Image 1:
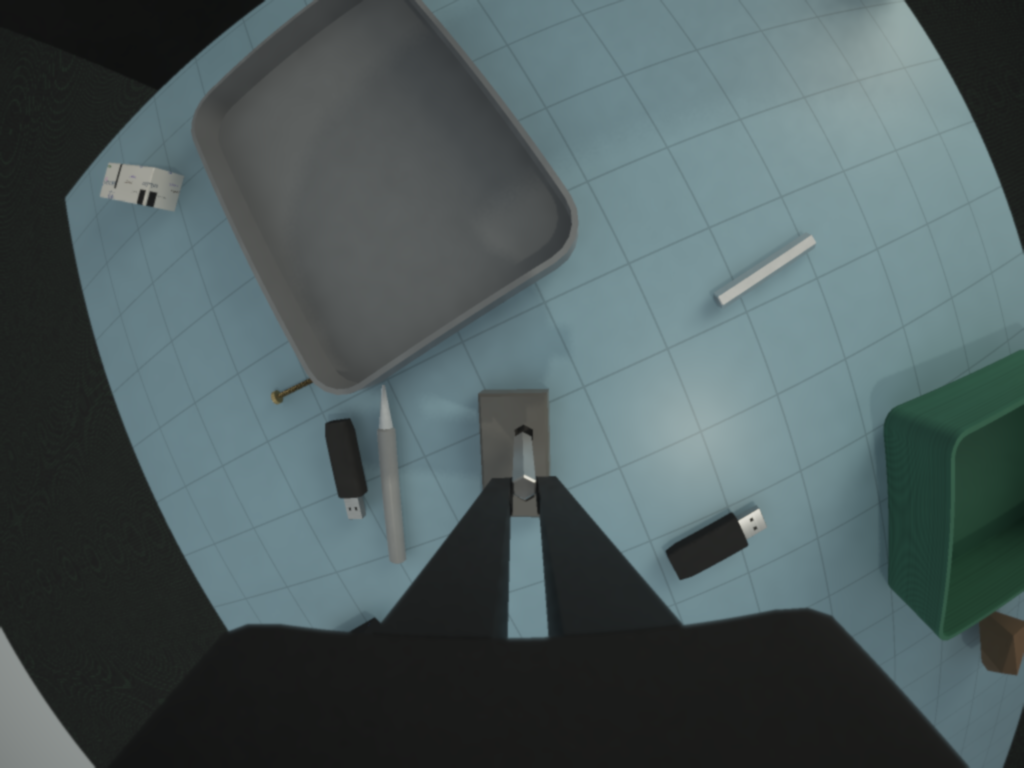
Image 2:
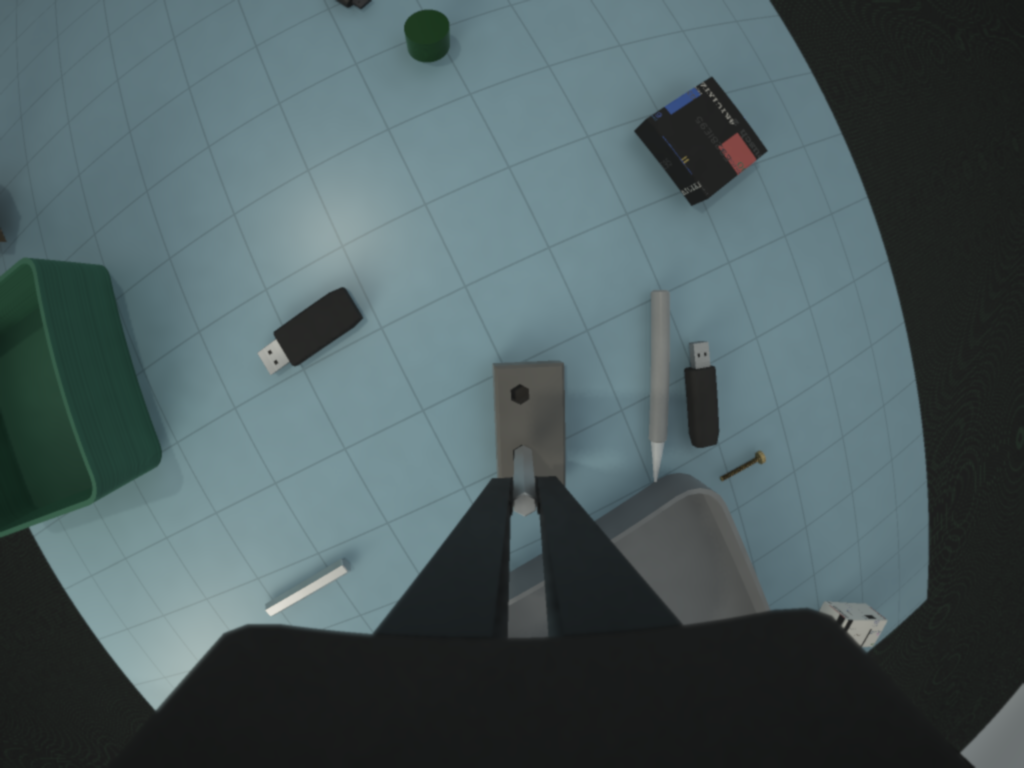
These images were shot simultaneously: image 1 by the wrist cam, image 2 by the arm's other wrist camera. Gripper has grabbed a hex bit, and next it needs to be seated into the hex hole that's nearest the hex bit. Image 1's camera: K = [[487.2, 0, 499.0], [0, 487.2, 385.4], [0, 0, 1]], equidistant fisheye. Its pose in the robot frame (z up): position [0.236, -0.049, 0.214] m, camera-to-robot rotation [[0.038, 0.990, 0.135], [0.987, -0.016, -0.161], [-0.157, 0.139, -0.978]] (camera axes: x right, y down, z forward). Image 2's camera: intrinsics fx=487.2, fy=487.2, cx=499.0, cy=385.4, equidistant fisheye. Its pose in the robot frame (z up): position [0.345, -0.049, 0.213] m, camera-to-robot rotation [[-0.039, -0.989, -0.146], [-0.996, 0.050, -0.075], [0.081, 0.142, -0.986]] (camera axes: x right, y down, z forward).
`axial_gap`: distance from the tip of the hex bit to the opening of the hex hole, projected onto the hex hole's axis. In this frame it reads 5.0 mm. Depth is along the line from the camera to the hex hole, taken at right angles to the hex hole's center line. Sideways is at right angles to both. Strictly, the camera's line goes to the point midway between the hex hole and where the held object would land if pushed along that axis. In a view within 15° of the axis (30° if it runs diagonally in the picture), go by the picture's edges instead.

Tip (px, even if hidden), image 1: [522, 441]
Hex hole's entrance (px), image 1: [523, 434]
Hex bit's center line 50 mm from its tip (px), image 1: [524, 480]
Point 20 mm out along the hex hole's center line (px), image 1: [518, 446]
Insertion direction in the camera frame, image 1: [0.16, -0.14, 0.98]
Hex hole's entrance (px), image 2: [521, 454]
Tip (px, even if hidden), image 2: [523, 454]
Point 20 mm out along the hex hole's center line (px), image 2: [528, 468]
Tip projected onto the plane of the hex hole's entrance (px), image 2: [521, 451]
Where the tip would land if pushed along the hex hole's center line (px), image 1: [524, 438]
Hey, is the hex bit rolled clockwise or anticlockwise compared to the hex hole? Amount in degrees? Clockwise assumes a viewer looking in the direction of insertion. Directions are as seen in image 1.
0°
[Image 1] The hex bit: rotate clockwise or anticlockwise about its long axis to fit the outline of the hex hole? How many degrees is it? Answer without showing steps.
0°
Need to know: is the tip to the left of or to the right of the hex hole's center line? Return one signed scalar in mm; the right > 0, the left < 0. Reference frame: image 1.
0.7
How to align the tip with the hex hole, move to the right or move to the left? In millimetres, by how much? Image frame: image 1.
Left, 0.7 mm
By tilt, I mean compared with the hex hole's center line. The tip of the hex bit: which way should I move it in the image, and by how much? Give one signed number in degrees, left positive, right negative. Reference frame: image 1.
-6°
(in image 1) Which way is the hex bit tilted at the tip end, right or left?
Left
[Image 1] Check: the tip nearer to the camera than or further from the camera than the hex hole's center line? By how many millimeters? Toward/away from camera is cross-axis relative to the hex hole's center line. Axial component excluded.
Further, 1.5 mm
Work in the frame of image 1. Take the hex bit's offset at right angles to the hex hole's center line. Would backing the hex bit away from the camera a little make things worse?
Yes
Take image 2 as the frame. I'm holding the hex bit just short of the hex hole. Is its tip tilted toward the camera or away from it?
Away from the camera.
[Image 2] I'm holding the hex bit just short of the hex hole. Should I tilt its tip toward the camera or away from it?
Toward the camera.
